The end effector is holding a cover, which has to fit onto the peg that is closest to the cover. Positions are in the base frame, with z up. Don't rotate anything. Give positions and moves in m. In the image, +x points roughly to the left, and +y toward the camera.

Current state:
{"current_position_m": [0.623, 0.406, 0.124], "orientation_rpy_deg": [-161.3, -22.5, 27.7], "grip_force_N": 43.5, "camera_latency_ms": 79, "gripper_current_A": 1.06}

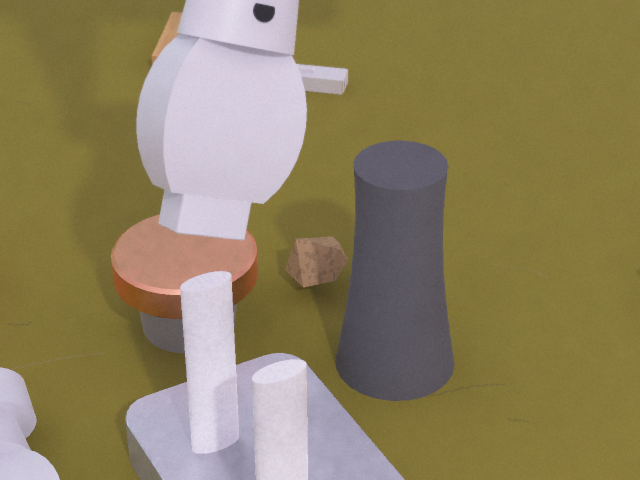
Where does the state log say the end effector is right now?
[0.623, 0.406, 0.124]
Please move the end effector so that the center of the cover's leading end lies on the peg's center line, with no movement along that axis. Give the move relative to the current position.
[0.000, -0.002, 0.000]
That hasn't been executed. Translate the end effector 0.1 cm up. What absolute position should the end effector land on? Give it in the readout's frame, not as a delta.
[0.623, 0.406, 0.125]
